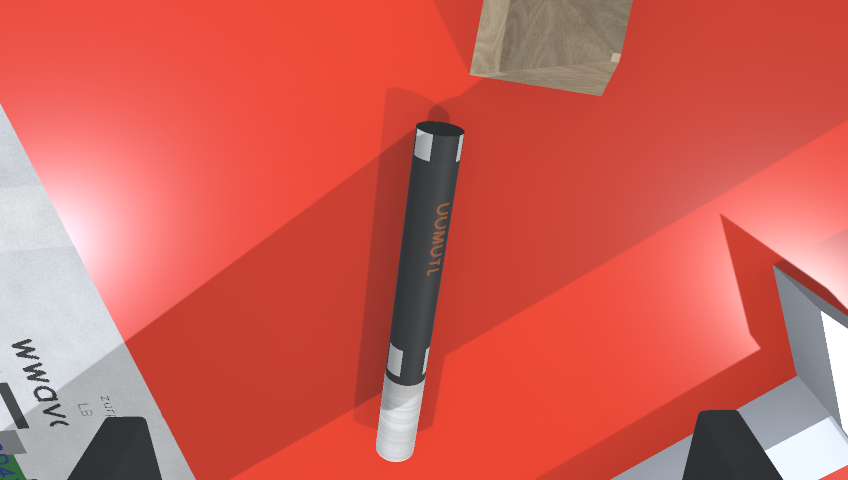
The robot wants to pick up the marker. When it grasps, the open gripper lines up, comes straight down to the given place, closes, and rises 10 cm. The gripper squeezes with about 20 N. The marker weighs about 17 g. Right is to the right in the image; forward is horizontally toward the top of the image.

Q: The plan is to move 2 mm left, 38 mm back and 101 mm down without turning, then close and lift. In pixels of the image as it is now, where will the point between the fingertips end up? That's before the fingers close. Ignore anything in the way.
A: [416, 325]

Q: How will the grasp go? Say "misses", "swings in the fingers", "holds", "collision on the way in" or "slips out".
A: misses
